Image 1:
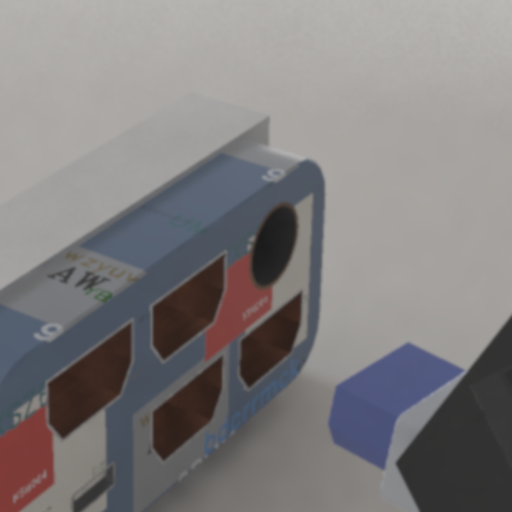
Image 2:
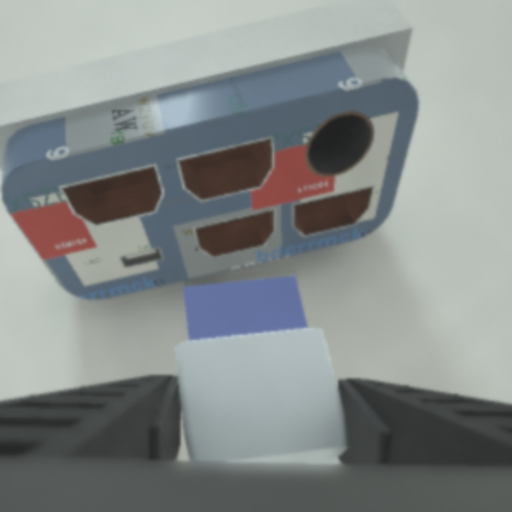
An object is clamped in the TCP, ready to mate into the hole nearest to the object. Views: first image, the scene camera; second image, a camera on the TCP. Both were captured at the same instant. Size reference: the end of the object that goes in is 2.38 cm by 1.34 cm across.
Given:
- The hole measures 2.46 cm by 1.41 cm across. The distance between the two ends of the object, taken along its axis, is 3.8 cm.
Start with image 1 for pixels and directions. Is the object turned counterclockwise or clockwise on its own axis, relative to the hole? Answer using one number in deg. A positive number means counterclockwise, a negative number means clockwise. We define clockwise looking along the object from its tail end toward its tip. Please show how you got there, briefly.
Across its tip, its midline runs from (358, 426) to (372, 362)
Matched to the hole, that would run from (360, 424) to (369, 364)
So it's rolled about 7° clockwise
Final answer: -7

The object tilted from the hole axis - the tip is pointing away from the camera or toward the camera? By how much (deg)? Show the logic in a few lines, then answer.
Tip at (365, 394)
10 mm back along its center line: (412, 419)
If it were straight, that would be at (414, 413)
The difference has a component of 0.1 px toward the camera
At about 2.05 px/mm, that's 0.1 / 2.05 = 0.0 mm
Its tail end leans asin(0.0 / 10) = 0° that way
Final answer: 0 degrees

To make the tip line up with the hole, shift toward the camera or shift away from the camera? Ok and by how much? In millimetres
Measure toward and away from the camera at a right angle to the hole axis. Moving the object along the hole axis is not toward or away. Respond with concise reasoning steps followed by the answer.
Image 1: tip at (365, 394), hole at (189, 310)
Image 2: tip at (237, 298), hole at (228, 172)
Let g be the gap along the axis, d the offset away from image 1's camera, and s the offset downward in image 1
s ≈ 3.2 mm
In image 1 it looks 34.6 mm out along the axis: 0.88 g + 0.48 d = 34.6
In image 2 it looks -6.1 mm across the axis (right is positive): 0.71 d - 0.71 s = -6.1
Solving: g = 42.3 mm, d = -5.4 mm
Final answer: Away, 5.4 mm

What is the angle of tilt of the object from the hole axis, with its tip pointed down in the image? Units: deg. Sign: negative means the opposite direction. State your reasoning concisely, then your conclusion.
Tip at (365, 394)
10 mm back along its center line: (412, 419)
If it were straight, that would be at (414, 413)
The difference has a component of 6.2 px down in the image
At about 5.74 px/mm, that's 6.2 / 5.74 = 1.1 mm
Its tail end leans asin(1.1 / 10) = 6° that way, so its tip points up in the image
Final answer: -6
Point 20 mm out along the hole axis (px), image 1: (276, 342)
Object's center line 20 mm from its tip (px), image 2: (252, 380)
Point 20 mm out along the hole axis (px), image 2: (243, 224)
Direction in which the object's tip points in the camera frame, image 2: [-0.13, -0.90, 0.41]
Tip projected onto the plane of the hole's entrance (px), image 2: (205, 175)
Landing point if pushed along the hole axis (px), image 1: (170, 321)
